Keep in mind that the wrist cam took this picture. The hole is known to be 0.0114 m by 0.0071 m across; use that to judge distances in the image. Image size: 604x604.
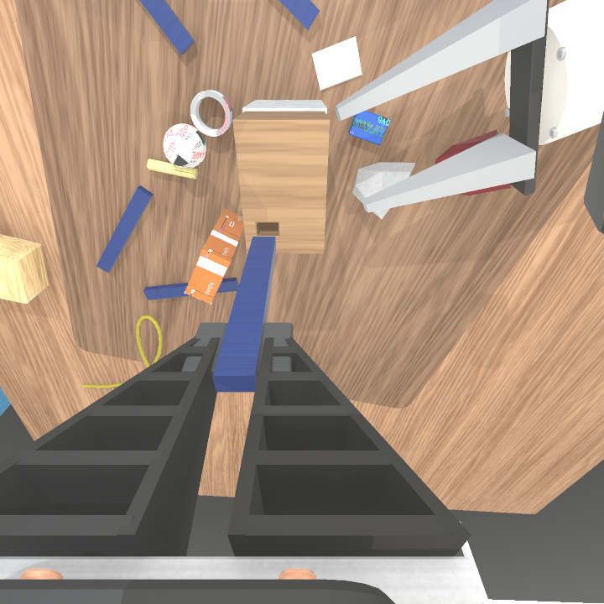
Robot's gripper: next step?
It's lined up and straight, so push it straight in.
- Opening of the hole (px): [267, 229]
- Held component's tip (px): [264, 242]
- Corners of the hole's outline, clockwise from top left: [256, 223], [278, 223], [278, 235], [257, 235]
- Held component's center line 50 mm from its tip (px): [252, 301]
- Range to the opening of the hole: 17.8 cm
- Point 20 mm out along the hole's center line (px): [264, 246]
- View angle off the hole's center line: 22.9 deg
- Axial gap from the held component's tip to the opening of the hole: 16.6 mm
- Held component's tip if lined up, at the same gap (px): [264, 243]
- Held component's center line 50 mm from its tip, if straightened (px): [252, 301]
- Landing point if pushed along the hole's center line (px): [267, 229]
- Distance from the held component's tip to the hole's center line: 0.2 mm
